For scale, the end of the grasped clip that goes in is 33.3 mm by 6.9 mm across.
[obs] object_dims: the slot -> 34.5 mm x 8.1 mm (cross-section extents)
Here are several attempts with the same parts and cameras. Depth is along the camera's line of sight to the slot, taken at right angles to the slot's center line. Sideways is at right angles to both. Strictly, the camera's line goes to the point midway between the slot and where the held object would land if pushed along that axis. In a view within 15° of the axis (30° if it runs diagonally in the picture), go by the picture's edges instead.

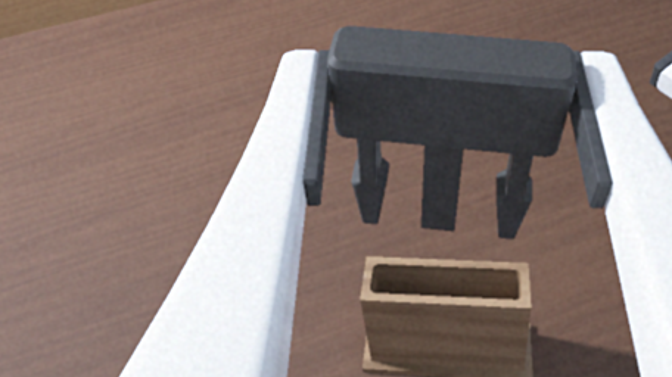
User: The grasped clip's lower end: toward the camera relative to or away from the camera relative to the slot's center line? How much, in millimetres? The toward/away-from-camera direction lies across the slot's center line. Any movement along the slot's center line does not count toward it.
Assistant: Toward, 4 mm

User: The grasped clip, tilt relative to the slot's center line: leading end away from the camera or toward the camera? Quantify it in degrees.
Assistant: Away, 6 degrees

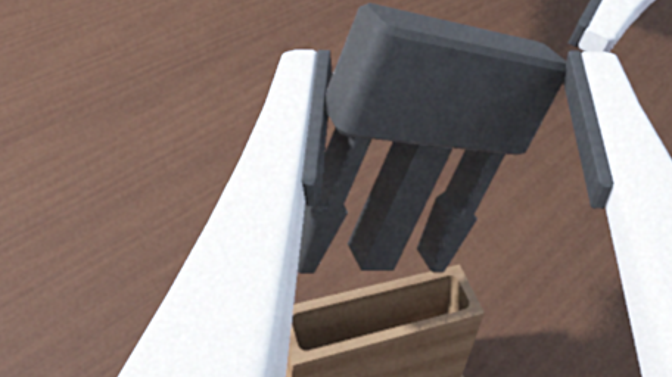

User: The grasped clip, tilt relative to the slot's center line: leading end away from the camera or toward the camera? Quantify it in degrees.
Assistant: Toward, 17 degrees

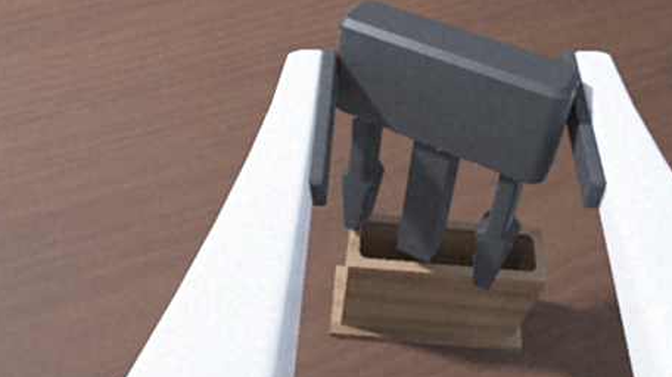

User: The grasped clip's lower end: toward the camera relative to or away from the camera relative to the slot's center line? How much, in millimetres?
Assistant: Toward, 4 mm

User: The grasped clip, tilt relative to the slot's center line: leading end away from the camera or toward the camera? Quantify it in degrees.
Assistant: Toward, 14 degrees

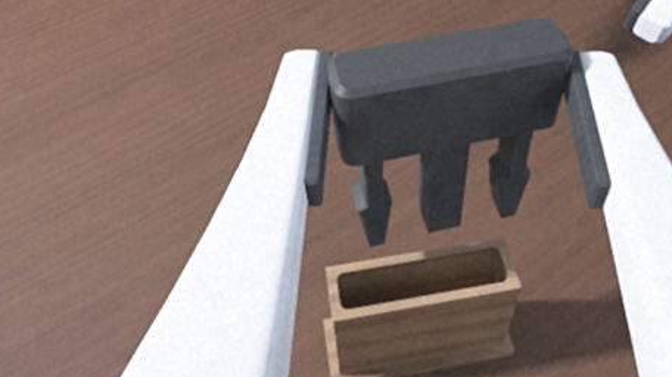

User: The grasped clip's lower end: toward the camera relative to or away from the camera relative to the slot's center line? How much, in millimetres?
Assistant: Away, 7 mm

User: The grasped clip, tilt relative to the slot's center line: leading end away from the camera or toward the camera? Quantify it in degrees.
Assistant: 0 degrees

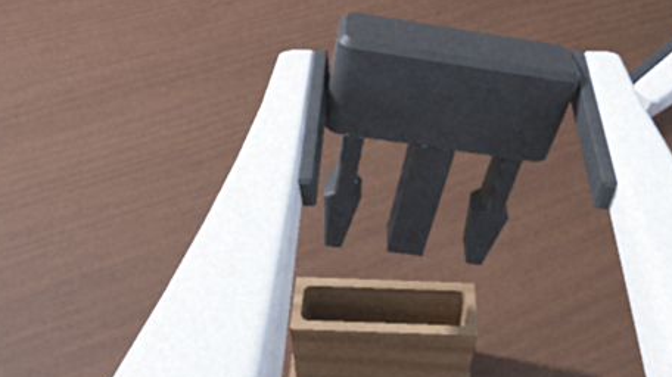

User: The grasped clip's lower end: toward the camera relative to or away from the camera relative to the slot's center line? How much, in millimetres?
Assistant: Away, 2 mm

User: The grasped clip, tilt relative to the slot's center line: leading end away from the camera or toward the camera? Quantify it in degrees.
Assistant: Toward, 9 degrees

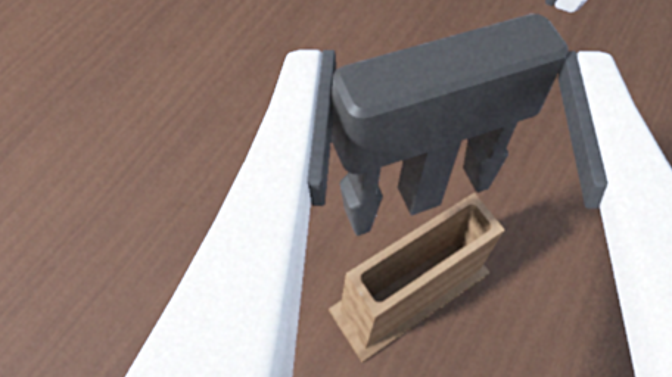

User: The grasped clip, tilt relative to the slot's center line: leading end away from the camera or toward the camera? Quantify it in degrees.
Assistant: Toward, 2 degrees

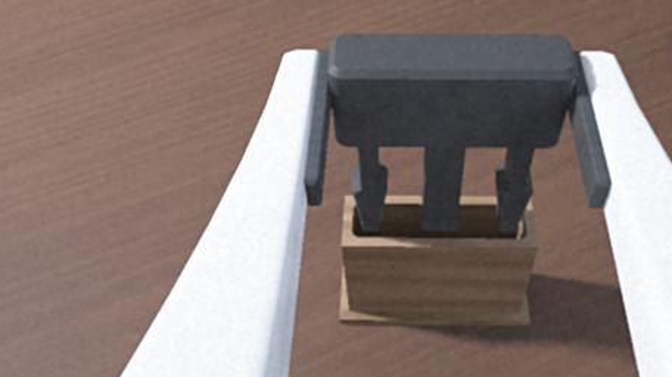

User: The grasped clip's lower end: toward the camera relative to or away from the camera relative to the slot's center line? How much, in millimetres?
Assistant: 0 mm

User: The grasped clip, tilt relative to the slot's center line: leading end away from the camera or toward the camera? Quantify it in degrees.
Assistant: 0 degrees

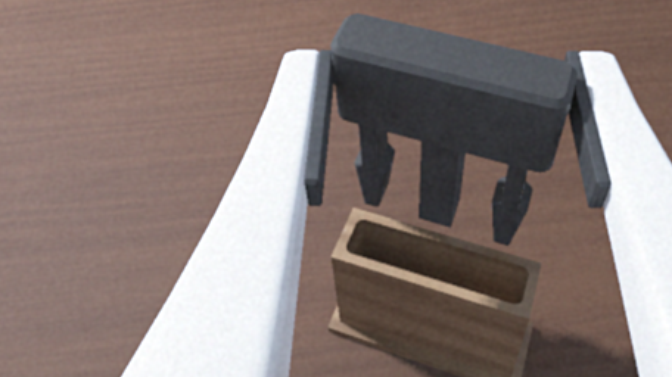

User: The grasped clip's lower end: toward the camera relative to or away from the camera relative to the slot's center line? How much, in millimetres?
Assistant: Away, 11 mm

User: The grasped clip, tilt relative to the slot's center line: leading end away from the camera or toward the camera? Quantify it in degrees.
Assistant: Away, 3 degrees
